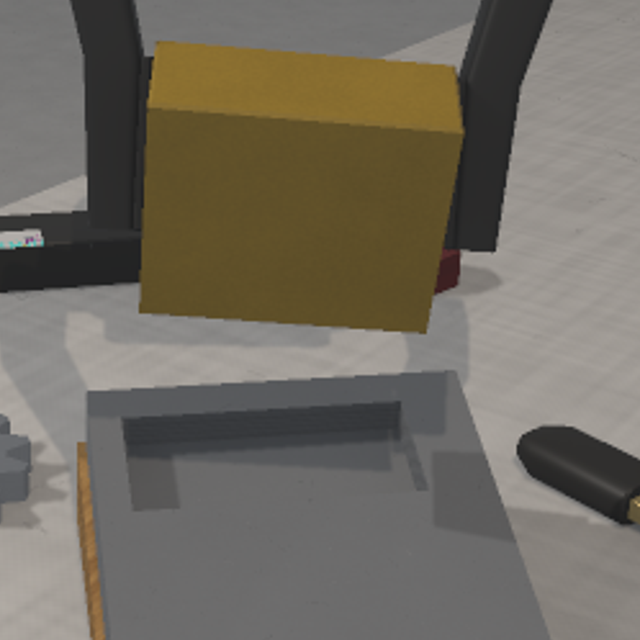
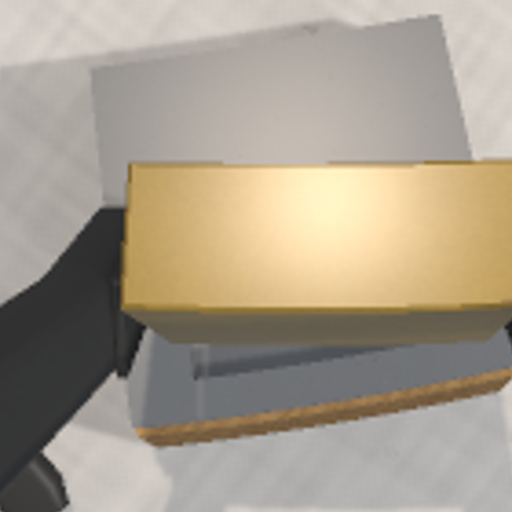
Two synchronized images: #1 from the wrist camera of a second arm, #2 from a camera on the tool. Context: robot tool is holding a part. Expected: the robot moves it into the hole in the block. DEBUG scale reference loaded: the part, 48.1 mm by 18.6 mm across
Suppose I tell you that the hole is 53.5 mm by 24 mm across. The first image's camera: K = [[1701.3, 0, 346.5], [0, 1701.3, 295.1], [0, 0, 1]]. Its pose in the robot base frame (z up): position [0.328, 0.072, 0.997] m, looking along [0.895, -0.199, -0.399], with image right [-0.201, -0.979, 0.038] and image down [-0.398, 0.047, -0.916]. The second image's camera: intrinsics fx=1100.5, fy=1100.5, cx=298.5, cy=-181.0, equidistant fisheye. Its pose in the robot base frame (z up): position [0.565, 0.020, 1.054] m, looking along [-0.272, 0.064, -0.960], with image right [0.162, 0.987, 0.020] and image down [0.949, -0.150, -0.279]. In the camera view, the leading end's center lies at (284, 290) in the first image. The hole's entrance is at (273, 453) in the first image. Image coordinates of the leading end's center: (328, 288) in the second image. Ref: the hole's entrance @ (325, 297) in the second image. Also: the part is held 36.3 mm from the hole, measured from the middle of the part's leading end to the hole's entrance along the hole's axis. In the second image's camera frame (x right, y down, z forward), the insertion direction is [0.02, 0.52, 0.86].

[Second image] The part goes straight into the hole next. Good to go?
Not yet. Roll the part 10° counterclockwise, as seen from its back end. Move the part 3 mm toward the top of the picture. Then push it straight in.

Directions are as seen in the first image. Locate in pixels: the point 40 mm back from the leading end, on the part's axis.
(306, 95)

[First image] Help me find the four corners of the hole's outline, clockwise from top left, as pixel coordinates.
(121, 418), (401, 401), (429, 490), (132, 511)

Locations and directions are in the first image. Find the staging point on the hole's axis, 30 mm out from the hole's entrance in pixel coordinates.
(284, 328)

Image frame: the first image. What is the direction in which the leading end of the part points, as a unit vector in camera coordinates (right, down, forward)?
[-0.11, 0.76, 0.64]

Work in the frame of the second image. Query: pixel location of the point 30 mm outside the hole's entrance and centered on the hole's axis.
(325, 277)

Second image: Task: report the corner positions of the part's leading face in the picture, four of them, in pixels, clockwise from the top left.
(180, 233), (477, 230), (482, 338), (176, 340)

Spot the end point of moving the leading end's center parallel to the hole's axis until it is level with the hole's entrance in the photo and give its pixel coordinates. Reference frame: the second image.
(328, 310)

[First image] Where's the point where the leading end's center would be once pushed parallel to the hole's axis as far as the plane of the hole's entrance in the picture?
(271, 444)

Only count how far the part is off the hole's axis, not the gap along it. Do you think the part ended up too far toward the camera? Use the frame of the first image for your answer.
No
